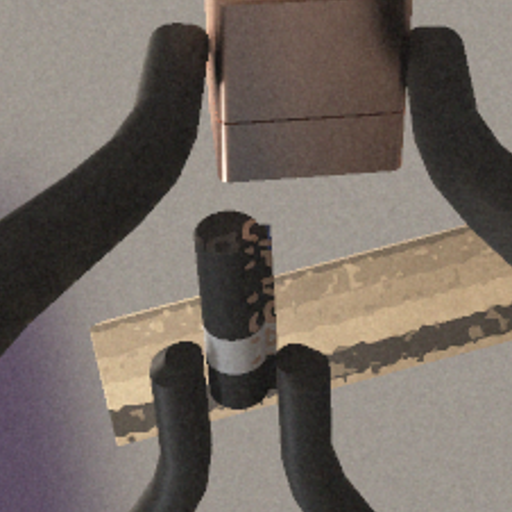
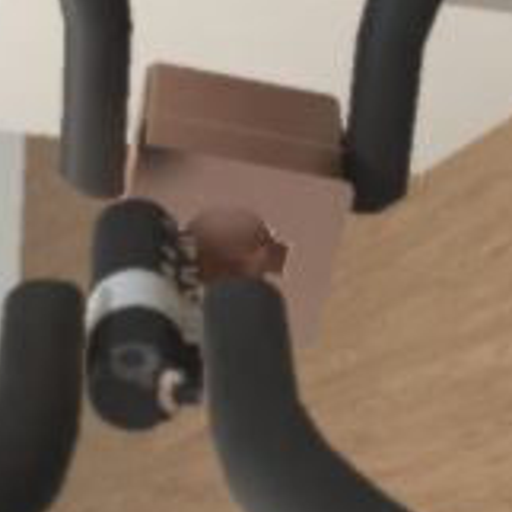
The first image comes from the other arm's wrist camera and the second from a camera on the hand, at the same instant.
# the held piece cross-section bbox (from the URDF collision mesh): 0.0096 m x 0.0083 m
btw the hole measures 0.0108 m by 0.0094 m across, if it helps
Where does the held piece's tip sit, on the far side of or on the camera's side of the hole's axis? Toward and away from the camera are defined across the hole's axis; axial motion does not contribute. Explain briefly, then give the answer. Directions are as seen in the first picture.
The first picture: tip at (226, 229), hole at (301, 129)
The second picture: tip at (135, 236), hole at (227, 250)
Let g be the gap along the axis, d the offset away from the first picture's camera, and s the offset to the right in the first picture
s ≈ -9.3 mm
In the first picture it looks 12.5 mm out along the axis: 0.82 g - 0.58 d - 0.02 s = 12.5
In the second picture it looks -1.3 mm out along the axis: 0.43 g + 0.9 d + 0.1 s = -1.3
Solving: g = 11.0 mm, d = -5.7 mm
Answer: camera's side
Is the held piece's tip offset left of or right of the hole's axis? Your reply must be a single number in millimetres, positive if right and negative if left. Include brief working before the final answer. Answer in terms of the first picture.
Tip at (226, 229), hole at (301, 129)
Gap along the axis ≈ 11.0 mm
Pushed straight in, it lands at (225, 158)
Its miss has a component of 76.6 px left
Scale that way ≈ 8.23 px/mm
Offset = 76.6 / 8.23 = 9.3 mm
Answer: -9.3
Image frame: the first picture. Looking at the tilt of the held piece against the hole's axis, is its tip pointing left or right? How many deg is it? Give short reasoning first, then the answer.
Tip at (226, 229)
20 mm back along its center line: (236, 345)
If it were straight, that would be at (229, 347)
The difference has a component of 6.8 px right
At about 7.55 px/mm, that's 6.8 / 7.55 = 0.9 mm
Its back end leans asin(0.9 / 20) = 3° that way, so its tip points left
Answer: left, 3°
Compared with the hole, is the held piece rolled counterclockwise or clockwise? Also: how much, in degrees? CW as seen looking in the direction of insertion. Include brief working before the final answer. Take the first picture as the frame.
Across its tip, its midline runs from (191, 232) to (261, 227)
Matched to the hole, that would run from (191, 233) to (261, 225)
So it's rolled about 4° counterclockwise
Answer: counterclockwise, 4°
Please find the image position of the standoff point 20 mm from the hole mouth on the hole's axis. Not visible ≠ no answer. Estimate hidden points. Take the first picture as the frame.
(299, 253)
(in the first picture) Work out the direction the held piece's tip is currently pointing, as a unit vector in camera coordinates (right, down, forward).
[-0.02, -0.83, -0.56]
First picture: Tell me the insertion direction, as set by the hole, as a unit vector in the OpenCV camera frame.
[0.02, -0.84, -0.54]
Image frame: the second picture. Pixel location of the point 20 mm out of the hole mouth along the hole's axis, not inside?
(227, 345)
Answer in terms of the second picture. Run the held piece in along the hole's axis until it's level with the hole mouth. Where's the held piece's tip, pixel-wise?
(140, 188)
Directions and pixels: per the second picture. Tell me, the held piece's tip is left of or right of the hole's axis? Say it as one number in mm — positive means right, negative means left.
-9.0
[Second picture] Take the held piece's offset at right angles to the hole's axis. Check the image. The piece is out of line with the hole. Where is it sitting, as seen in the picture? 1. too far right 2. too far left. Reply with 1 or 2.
2
